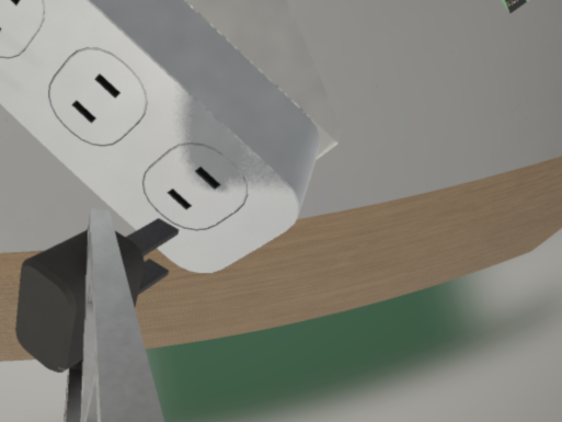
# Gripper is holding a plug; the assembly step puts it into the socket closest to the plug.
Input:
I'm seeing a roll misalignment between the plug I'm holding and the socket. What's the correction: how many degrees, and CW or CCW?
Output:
34° CW

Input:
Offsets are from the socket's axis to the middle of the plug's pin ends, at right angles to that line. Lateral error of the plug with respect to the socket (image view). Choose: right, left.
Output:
Right

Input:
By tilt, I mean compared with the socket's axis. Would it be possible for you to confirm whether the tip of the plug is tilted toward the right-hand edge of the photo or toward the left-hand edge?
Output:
It is tilted toward the right-hand edge.

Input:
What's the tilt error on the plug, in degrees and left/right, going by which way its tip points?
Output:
19° right

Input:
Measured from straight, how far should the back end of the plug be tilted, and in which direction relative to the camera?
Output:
7°, away from the camera
